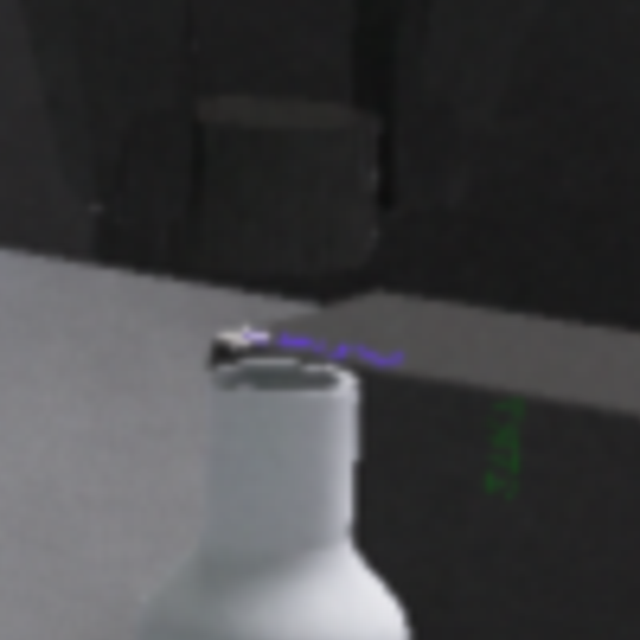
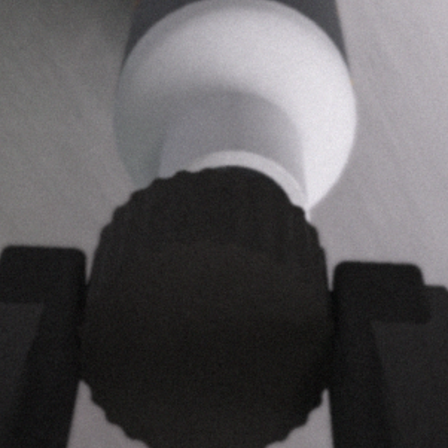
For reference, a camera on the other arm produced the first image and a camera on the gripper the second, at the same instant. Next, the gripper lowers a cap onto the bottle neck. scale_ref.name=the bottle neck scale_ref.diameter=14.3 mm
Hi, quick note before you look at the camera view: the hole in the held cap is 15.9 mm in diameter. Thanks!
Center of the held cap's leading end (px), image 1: (265,253)
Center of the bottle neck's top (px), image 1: (282,377)
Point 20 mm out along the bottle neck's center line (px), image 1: (291,164)
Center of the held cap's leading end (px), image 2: (208,275)
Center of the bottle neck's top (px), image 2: (231,223)
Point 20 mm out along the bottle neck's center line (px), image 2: (229,334)
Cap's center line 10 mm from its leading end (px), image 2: (206,335)
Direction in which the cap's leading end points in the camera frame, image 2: [0.08, -0.48, 0.87]
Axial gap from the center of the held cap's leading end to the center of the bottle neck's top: 11.7 mm
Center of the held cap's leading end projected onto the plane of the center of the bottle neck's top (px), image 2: (211,214)
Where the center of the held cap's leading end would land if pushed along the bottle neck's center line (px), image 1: (260,376)

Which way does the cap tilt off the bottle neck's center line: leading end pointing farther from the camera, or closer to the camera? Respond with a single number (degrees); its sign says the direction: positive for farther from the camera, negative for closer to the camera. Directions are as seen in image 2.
0

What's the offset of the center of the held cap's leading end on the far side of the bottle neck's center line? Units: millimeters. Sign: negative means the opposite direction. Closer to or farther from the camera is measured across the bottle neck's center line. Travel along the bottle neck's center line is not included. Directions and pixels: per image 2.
-0.9
